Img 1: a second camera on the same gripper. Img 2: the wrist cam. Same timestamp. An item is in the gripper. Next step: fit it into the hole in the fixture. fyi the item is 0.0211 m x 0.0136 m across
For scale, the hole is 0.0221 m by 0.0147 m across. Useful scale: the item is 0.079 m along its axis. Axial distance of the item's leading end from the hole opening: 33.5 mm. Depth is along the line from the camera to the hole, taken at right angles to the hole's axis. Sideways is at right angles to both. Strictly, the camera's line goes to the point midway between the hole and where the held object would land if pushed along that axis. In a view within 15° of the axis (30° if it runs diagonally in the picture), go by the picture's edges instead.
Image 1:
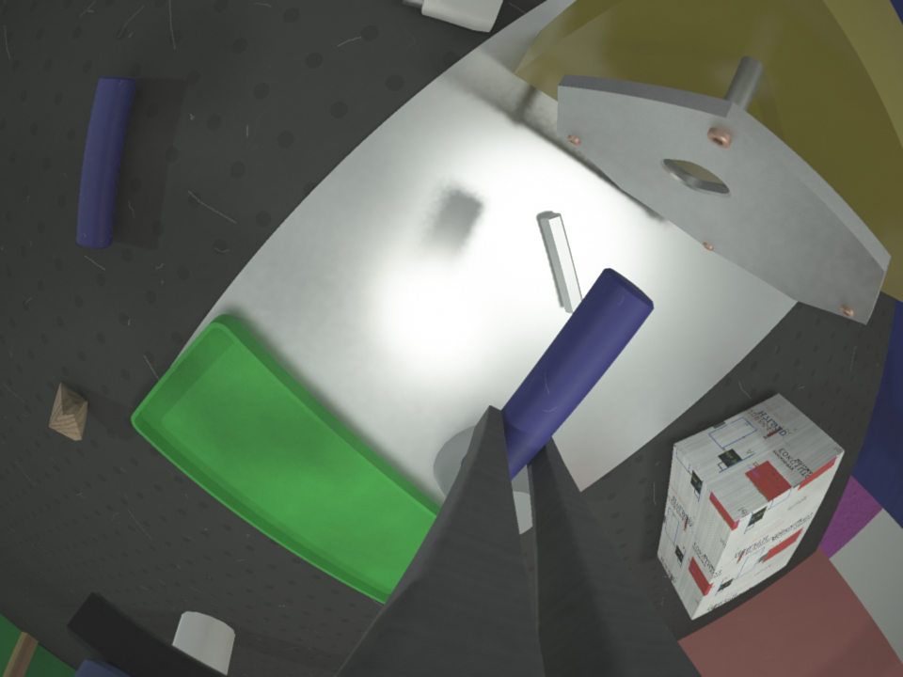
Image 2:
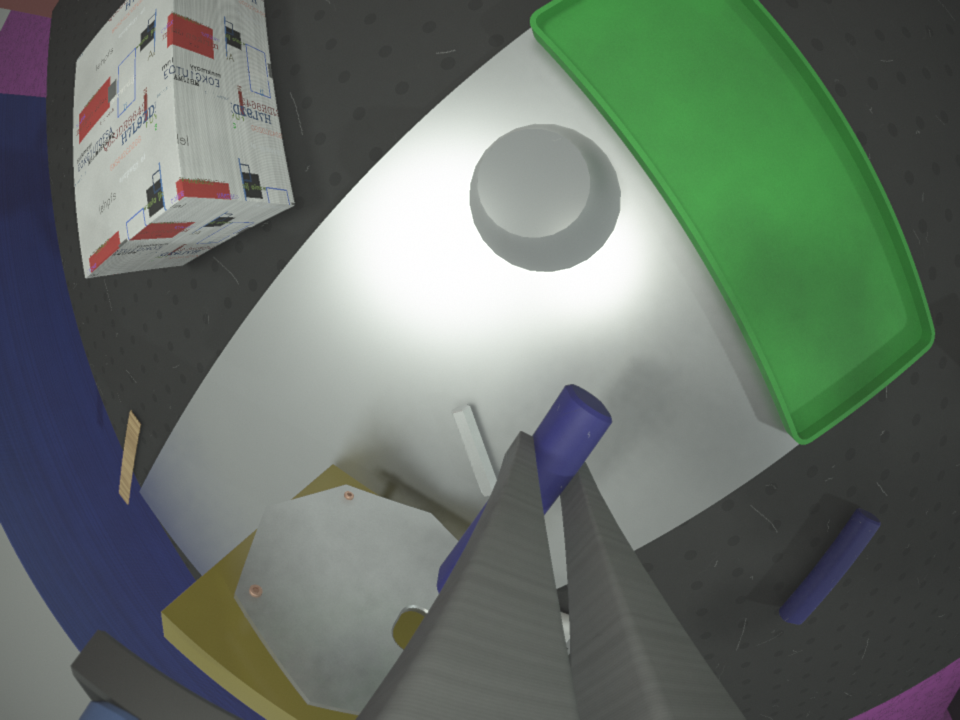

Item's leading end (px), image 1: [631, 283]
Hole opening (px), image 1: [694, 177]
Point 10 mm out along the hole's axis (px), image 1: [677, 209]
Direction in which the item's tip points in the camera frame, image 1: [0.48, -0.77, -0.41]
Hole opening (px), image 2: [414, 628]
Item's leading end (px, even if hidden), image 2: [454, 586]
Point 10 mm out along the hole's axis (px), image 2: [424, 617]
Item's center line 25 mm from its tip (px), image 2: [491, 538]
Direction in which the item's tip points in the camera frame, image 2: [-0.49, 0.84, 0.23]
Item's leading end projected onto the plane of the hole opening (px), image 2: [416, 629]
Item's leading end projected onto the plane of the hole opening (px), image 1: [692, 176]
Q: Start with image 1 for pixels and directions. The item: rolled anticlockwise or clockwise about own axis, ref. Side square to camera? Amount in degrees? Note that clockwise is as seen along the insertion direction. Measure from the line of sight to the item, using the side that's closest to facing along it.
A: 24° clockwise
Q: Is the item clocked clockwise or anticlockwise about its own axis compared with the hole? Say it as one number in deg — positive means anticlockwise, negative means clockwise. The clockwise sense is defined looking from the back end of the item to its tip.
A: 11
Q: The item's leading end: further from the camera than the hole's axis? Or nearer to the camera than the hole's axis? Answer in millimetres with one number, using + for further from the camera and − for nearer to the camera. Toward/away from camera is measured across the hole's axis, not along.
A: -1
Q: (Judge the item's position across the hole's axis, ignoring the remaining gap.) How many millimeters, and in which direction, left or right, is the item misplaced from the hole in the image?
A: 1 mm, left
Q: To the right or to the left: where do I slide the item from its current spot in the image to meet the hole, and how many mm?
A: To the right, 1 mm
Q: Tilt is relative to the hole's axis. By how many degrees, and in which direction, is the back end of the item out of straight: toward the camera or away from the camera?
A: 4°, away from the camera
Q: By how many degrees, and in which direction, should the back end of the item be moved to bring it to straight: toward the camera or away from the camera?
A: 4°, toward the camera
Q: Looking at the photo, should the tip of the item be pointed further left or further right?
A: It should be pointed further left.
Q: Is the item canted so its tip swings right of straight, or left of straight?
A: Right
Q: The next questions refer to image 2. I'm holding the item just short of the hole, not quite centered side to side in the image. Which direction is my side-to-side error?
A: Rightward.
